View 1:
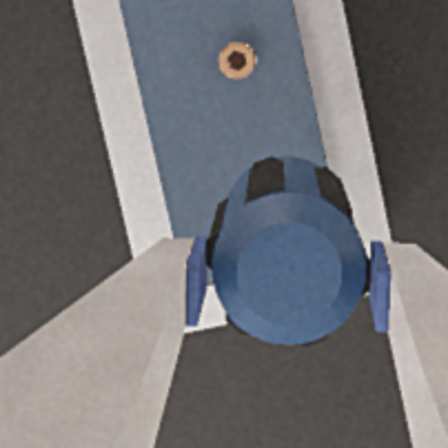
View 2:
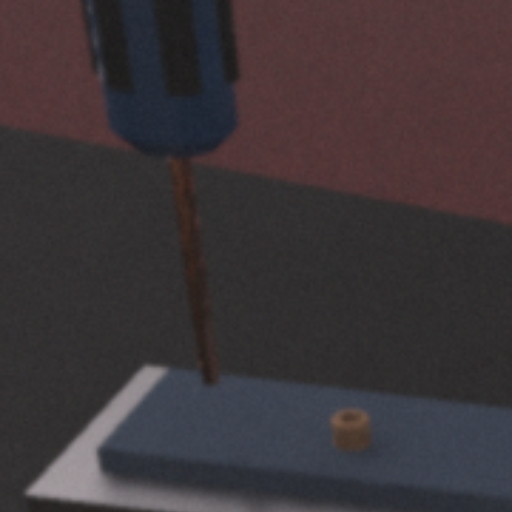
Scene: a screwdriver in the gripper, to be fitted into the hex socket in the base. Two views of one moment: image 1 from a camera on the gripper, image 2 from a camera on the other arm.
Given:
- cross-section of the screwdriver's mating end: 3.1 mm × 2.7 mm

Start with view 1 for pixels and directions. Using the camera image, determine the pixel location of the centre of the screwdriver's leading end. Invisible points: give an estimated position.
(284, 180)

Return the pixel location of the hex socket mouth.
(236, 60)

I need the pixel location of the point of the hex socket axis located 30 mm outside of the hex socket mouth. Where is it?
(226, 70)

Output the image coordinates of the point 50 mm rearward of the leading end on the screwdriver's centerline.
(286, 226)

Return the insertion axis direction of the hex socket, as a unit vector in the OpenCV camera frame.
[-0.01, -0.15, 0.99]

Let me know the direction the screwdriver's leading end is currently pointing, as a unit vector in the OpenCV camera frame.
[-0.03, -0.14, 0.99]

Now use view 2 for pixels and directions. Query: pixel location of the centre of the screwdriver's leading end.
(211, 382)

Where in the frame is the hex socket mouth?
(350, 417)

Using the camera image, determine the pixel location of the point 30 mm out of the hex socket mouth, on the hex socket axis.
(338, 248)

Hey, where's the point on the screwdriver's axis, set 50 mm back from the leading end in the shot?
(167, 72)

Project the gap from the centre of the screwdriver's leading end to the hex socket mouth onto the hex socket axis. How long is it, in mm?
5.8 mm

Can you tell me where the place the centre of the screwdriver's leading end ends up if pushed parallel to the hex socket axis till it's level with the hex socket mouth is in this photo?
(215, 413)

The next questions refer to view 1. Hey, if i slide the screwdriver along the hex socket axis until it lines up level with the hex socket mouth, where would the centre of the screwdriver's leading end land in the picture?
(284, 176)

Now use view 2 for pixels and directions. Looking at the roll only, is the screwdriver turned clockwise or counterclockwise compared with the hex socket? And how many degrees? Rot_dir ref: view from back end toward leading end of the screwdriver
Hard to tell from this view: somewhere between 11 degrees clockwise and 19 degrees counterclockwise. A closer look or another angle would help.

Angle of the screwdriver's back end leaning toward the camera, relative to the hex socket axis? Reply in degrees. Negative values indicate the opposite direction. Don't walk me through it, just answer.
1

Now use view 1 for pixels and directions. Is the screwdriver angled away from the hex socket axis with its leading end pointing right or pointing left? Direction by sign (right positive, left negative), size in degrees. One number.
-1
